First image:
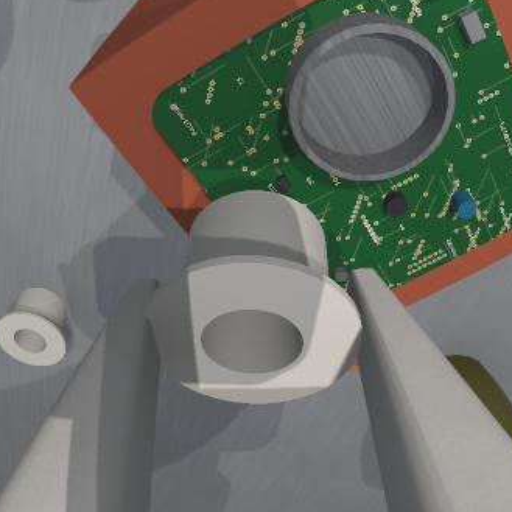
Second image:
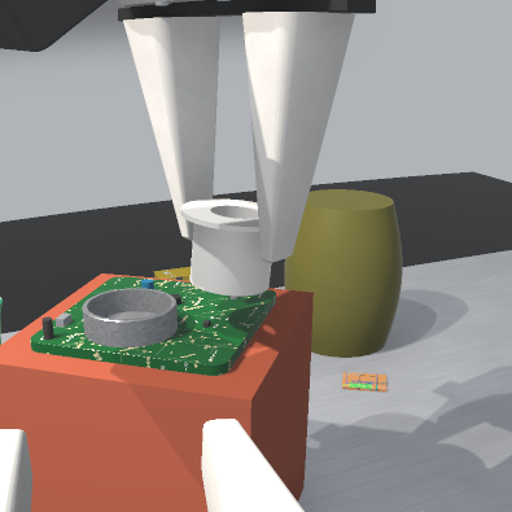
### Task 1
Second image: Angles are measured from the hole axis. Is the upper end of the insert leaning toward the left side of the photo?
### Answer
No
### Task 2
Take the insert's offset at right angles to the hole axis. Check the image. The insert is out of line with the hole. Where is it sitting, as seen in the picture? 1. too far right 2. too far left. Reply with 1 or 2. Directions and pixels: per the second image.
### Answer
1
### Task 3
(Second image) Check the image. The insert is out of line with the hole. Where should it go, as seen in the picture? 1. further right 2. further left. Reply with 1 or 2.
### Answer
2
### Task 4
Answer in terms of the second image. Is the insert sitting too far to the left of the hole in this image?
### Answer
No
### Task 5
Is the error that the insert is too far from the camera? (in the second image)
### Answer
No
